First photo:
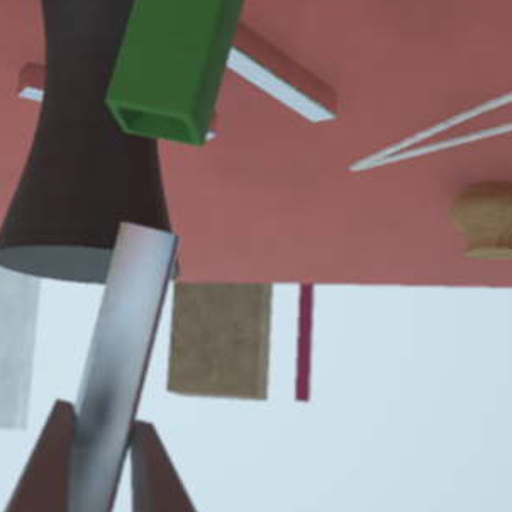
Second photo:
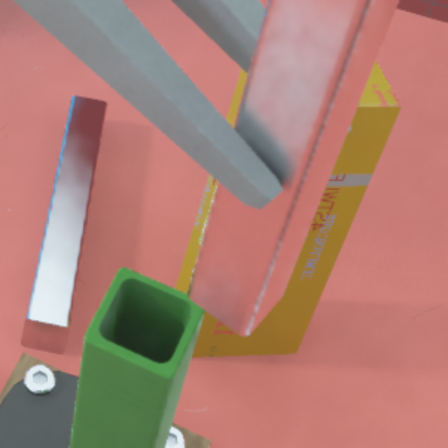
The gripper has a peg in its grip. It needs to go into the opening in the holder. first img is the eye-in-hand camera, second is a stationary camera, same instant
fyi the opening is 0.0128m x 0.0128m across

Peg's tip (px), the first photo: x=149, y=234
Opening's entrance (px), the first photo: x=155, y=125
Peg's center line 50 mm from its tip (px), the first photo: x=83, y=500
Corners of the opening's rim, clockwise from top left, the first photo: x=113, y=105, x=184, y=119, x=195, y=144, x=129, y=131
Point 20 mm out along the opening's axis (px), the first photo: x=124, y=232
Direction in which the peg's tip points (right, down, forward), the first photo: [0.25, -0.96, 0.15]
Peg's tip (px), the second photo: x=235, y=292
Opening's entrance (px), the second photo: x=146, y=319
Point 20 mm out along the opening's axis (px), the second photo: x=159, y=257
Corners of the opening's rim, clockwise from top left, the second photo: x=125, y=274, x=196, y=305, x=167, y=367, x=94, y=334
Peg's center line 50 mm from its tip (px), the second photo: x=307, y=78
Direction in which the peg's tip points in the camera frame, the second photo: [-0.01, 0.65, 0.76]
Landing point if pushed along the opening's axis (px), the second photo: x=218, y=344
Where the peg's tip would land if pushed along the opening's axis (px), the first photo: x=174, y=149

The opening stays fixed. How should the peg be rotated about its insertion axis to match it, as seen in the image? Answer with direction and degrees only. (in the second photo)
counterclockwise 15 degrees

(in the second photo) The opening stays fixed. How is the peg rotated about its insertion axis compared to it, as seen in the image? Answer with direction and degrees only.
clockwise 15 degrees

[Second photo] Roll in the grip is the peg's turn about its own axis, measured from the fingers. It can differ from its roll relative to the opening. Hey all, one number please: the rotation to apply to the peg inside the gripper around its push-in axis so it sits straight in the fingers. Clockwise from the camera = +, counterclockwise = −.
5°

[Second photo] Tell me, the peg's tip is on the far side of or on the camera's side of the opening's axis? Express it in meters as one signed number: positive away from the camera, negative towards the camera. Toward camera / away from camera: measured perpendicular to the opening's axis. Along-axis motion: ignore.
-0.0005

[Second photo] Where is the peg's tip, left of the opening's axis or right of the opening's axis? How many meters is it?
Right, 0.0123 m

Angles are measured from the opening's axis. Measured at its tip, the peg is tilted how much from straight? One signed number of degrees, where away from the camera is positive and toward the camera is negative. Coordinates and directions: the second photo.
-2°

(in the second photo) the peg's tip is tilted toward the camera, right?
yes

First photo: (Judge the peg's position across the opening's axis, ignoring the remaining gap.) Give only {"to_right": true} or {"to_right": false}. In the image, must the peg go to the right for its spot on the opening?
{"to_right": false}
